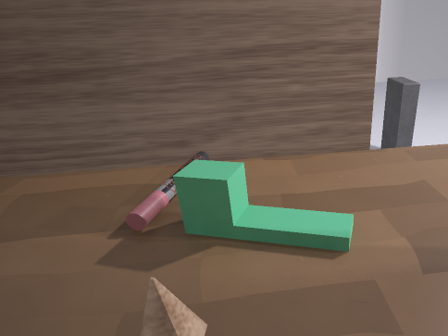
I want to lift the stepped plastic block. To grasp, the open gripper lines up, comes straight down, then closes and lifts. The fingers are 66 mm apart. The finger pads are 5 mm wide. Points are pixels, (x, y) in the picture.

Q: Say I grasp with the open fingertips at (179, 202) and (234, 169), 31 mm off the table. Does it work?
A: Yes.
